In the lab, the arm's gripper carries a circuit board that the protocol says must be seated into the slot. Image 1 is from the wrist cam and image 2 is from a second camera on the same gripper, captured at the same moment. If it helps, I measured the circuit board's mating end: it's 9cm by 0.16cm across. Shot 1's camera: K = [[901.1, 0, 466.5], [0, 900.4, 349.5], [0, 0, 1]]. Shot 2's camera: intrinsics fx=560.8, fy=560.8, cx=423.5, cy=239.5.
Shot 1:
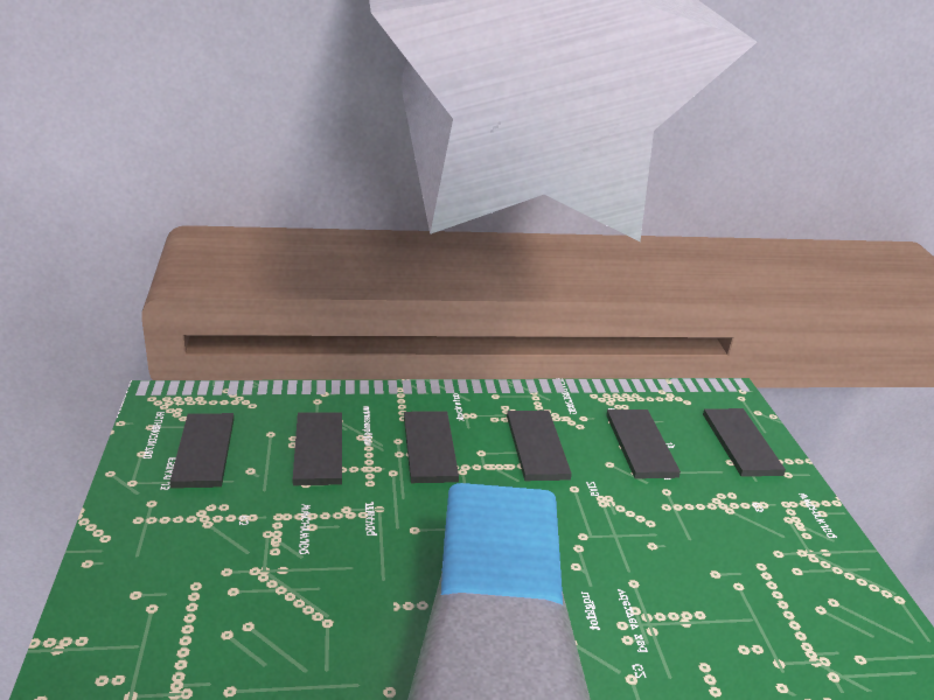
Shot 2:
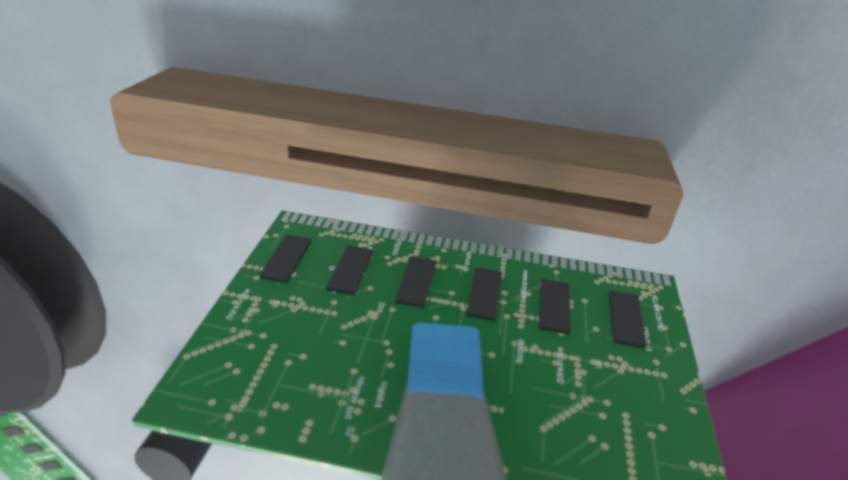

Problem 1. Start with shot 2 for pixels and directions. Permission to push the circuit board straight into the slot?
Not yet. Swing the circuit board's back end 3.9° closer to the camera, pivoting on its leading end. Shift the circuit board 5.8 mm left and 5.4 mm closer to the camera. Then guide it straight in.
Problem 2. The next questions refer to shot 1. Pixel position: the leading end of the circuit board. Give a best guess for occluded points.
(454, 383)
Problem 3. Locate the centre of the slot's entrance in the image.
(469, 346)
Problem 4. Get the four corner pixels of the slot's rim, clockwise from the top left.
(185, 335), (730, 338), (725, 355), (187, 354)
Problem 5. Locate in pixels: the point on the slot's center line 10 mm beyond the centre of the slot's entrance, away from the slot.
(477, 381)
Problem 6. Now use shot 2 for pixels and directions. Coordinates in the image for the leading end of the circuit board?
(469, 243)
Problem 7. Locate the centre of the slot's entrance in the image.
(462, 180)
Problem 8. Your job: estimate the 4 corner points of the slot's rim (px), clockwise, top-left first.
(288, 145), (650, 205), (645, 218), (289, 158)
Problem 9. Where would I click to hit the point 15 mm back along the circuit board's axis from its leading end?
(460, 286)
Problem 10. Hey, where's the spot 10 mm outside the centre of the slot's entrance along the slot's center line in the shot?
(456, 199)
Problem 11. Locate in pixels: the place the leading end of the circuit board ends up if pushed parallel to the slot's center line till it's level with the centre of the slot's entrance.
(479, 204)
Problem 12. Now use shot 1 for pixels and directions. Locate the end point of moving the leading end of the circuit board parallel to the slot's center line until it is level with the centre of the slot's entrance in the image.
(441, 315)
